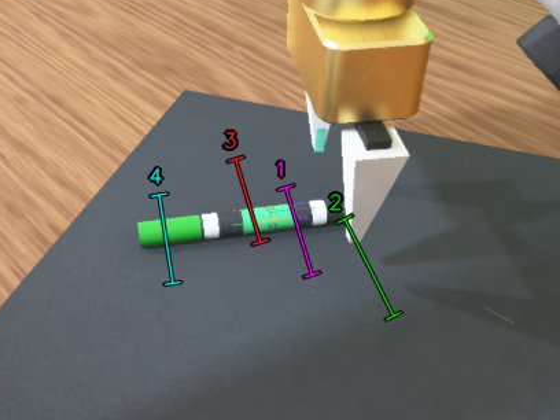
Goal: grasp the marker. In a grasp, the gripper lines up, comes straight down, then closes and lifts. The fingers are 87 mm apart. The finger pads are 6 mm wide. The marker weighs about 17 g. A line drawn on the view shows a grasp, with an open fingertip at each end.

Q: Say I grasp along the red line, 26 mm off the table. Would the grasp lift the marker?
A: No.
